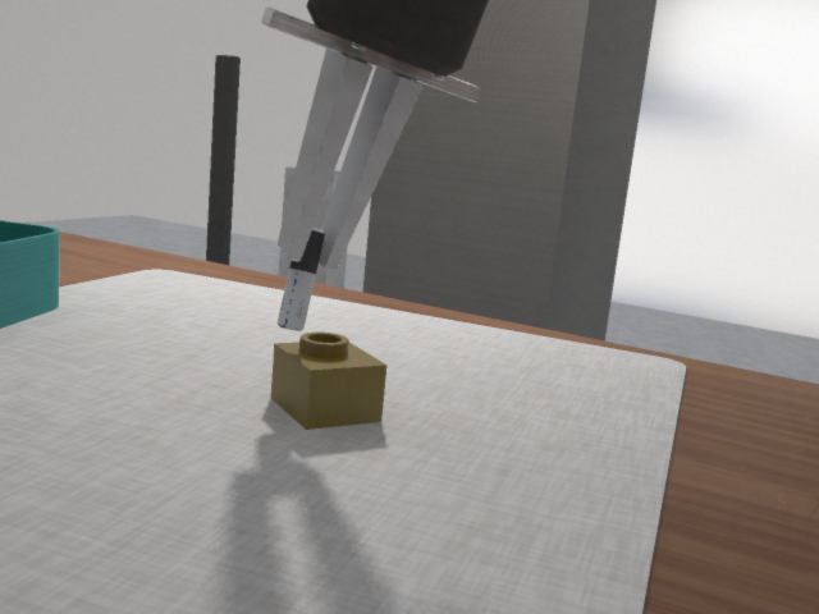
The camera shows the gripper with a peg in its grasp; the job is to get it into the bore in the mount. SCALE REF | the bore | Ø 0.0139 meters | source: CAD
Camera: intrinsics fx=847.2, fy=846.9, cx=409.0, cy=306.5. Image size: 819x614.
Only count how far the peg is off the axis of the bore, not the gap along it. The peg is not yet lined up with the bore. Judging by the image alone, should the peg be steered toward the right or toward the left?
Toward the right

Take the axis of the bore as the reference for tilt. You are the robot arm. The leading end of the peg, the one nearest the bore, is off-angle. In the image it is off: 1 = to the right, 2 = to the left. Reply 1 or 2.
2

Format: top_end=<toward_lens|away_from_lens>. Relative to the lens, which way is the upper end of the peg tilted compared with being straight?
top_end=away_from_lens

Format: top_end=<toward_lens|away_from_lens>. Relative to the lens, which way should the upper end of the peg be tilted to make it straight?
top_end=toward_lens
